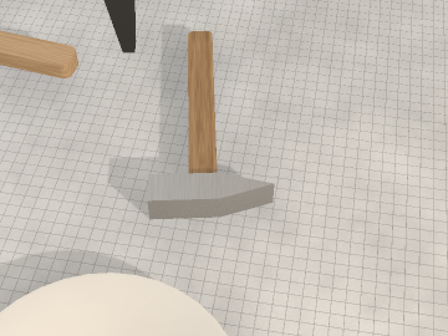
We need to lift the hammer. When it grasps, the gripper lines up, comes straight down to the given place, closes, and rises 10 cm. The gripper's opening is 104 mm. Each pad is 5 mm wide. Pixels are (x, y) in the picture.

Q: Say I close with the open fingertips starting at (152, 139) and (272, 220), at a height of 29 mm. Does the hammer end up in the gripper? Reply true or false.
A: false
